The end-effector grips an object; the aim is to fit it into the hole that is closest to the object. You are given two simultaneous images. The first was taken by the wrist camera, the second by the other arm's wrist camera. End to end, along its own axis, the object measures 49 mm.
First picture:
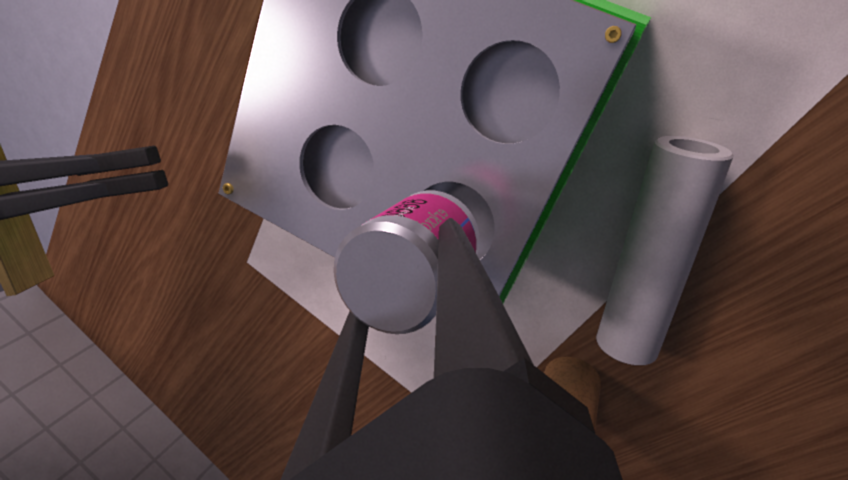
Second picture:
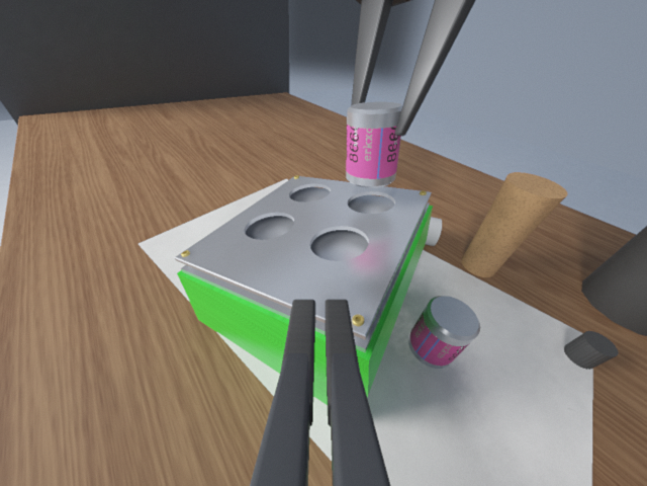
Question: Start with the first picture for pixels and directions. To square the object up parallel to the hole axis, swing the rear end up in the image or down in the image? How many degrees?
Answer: 3° up
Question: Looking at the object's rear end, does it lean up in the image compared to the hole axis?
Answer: No
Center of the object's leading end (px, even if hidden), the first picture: [435, 235]
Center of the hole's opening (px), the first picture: [450, 226]
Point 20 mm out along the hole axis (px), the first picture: [435, 237]
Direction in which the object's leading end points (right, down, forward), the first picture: [0.33, -0.29, 0.90]
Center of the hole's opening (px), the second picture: [370, 201]
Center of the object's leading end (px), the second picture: [370, 179]
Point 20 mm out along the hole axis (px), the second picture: [371, 177]
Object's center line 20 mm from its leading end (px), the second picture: [372, 151]
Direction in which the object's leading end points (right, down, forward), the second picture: [0.05, 0.81, 0.59]
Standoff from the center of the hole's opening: 19.1 mm
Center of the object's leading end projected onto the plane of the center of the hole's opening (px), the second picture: [370, 202]
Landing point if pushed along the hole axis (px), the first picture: [449, 224]
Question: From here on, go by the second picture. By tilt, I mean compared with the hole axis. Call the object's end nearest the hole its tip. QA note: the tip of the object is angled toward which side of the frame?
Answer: Left
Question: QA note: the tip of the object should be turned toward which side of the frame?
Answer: Right
